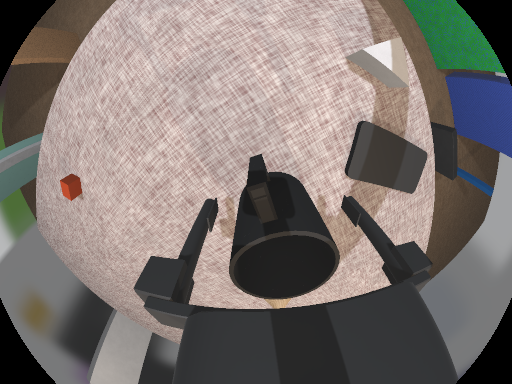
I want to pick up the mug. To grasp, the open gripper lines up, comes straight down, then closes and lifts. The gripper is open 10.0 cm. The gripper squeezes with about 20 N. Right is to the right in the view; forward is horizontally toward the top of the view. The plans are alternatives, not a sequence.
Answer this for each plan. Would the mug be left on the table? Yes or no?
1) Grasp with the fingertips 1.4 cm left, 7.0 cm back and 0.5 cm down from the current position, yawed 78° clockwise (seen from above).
Yes
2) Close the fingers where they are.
No
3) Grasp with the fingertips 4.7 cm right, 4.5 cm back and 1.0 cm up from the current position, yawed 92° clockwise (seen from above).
Yes
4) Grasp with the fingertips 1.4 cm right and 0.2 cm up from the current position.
No
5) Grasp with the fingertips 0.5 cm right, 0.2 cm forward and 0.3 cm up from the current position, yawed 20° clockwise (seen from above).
No
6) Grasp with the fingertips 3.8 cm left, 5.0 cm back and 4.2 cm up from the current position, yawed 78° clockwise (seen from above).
Yes
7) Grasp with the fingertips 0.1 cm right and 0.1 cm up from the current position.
No
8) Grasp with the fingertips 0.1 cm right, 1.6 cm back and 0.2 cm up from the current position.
No
